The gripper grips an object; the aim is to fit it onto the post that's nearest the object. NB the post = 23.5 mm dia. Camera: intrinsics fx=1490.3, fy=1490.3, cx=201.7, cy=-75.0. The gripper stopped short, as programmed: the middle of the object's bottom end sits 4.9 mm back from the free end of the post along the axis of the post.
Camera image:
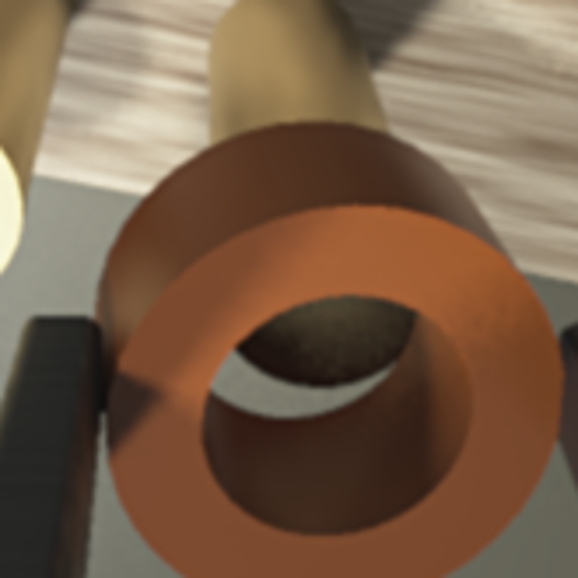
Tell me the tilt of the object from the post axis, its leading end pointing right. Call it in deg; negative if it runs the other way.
-7
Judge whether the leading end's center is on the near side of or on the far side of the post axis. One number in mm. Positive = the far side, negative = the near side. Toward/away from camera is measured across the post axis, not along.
-1
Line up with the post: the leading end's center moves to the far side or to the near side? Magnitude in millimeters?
far side, 1 mm
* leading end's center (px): (299, 309)
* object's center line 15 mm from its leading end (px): (329, 394)
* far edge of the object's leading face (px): (324, 482)
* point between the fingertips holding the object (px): (329, 372)
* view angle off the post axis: 30°
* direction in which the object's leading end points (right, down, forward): [-0.12, -0.27, 0.95]
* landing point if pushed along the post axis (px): (296, 286)
